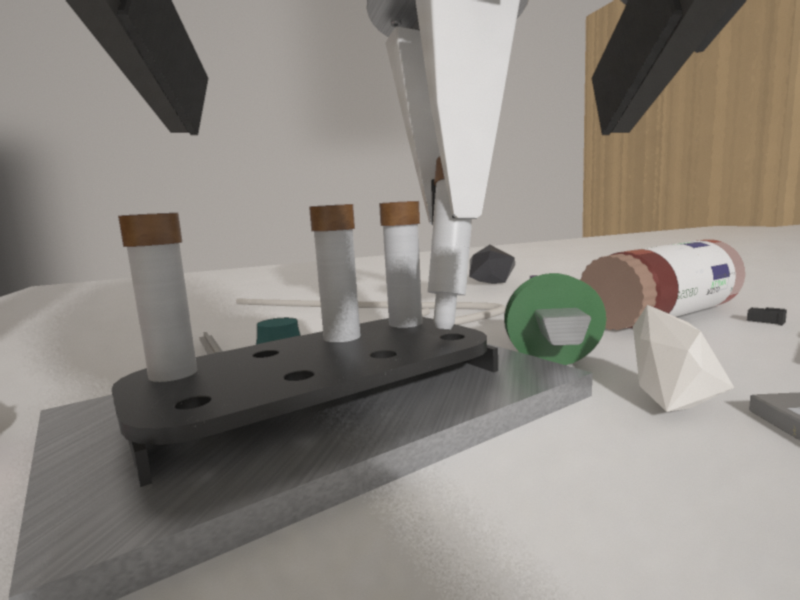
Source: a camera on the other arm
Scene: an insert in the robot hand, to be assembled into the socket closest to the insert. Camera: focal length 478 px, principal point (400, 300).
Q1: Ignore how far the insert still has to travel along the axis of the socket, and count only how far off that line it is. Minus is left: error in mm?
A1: -4 mm
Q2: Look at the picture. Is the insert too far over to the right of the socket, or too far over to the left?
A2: left
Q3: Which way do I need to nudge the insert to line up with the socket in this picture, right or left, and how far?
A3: Right, 4 mm
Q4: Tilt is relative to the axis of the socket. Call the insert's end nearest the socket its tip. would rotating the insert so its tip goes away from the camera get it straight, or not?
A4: yes
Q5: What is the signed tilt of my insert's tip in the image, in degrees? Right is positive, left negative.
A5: -7°
